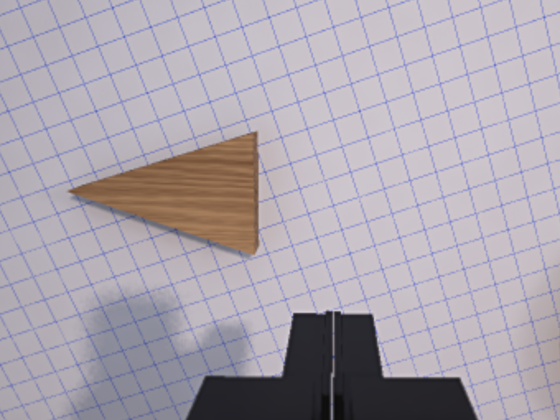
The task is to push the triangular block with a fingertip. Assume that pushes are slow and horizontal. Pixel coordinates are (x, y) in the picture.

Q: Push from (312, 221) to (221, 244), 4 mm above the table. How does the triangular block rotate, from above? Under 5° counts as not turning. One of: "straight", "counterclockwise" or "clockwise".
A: clockwise
